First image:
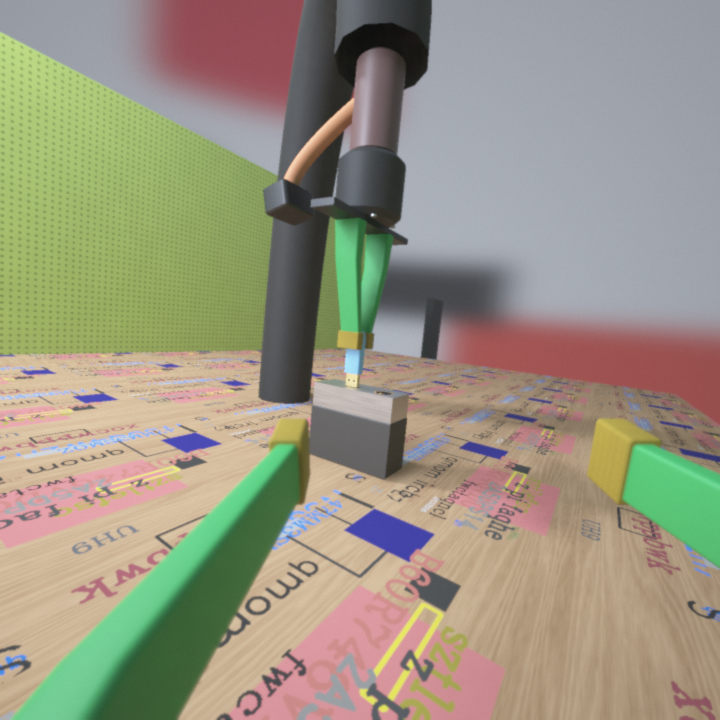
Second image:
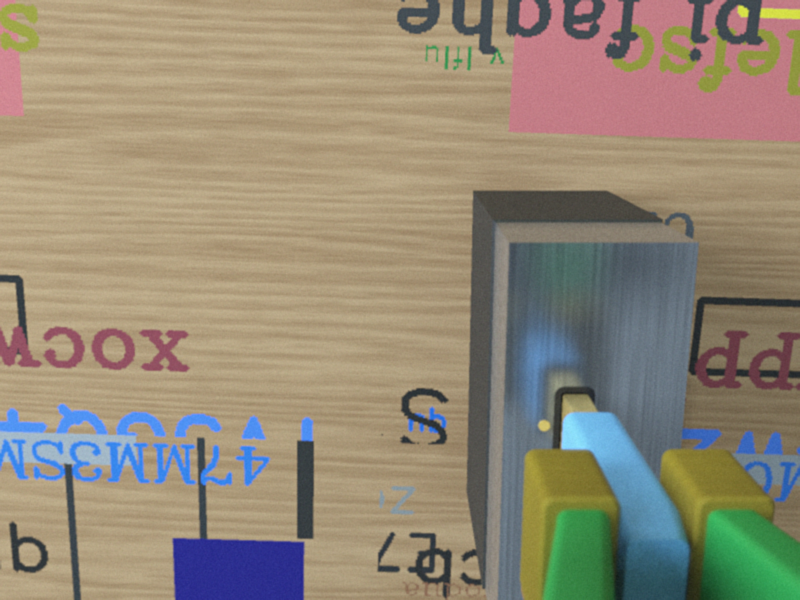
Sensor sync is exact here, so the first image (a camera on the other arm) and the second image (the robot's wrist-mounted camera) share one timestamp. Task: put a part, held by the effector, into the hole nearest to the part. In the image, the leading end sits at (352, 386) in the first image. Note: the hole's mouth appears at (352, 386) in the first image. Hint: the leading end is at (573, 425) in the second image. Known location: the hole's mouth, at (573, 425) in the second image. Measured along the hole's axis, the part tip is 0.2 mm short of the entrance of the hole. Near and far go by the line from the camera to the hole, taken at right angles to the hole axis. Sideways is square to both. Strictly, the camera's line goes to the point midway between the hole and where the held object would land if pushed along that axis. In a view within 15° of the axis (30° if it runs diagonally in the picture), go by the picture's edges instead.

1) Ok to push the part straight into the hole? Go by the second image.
Yes. It's lined up and straight, so push it straight in.
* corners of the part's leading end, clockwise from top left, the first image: (345, 385), (348, 385), (359, 387), (356, 387)
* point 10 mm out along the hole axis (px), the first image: (353, 375)
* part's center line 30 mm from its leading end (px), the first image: (355, 353)
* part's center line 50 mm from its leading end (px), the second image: (654, 584)
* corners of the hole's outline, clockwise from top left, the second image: (561, 392), (588, 392), (585, 457), (558, 457)
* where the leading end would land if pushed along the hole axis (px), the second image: (573, 425)
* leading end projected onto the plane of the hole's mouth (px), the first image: (352, 386)
